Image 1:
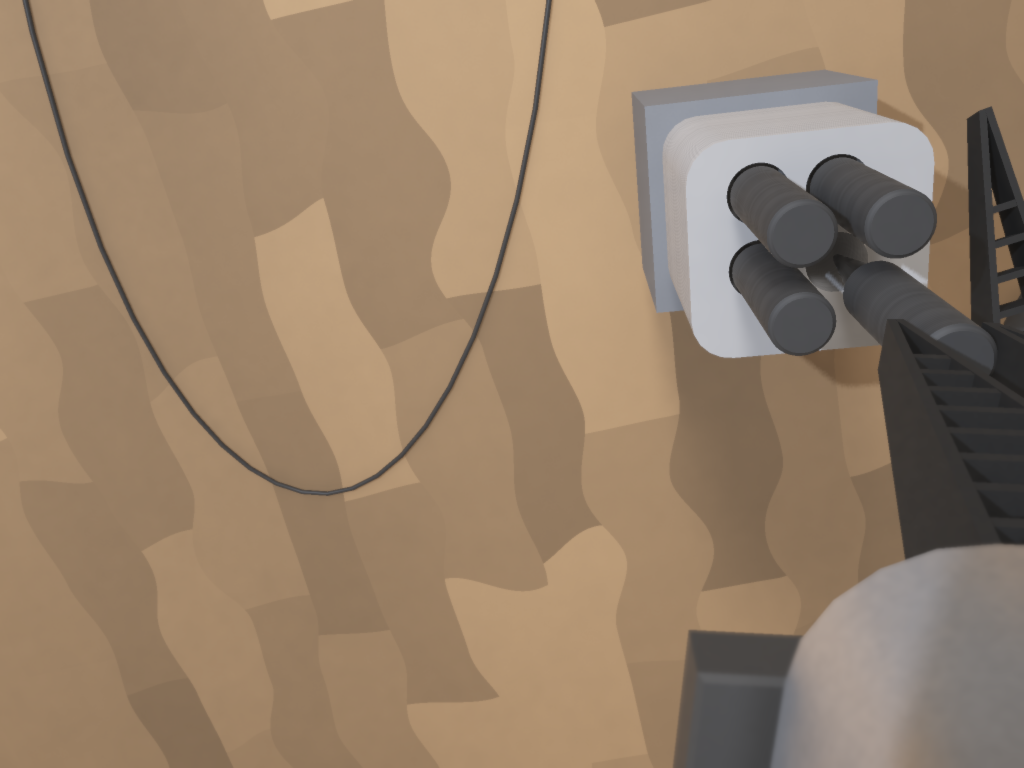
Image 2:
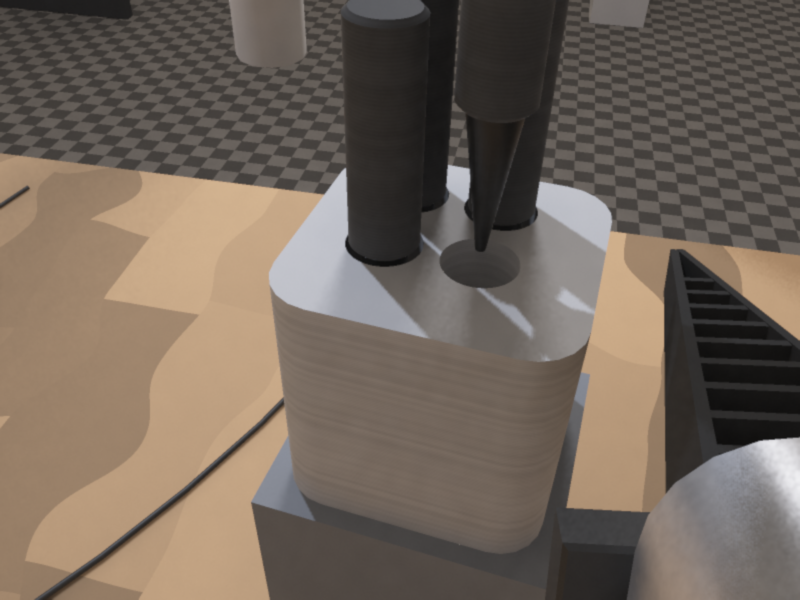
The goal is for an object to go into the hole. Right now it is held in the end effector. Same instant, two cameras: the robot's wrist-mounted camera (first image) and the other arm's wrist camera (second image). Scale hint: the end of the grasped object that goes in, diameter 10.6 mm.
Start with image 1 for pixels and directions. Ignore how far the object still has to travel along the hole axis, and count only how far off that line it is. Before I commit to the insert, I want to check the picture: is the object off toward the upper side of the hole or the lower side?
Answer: It's off toward the upper side in the picture.
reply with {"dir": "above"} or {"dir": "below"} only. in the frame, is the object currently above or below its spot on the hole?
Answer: {"dir": "above"}
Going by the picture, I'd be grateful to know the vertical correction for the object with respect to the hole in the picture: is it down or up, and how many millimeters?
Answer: Down, 2 mm
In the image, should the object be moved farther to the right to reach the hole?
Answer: Yes
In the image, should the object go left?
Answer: No
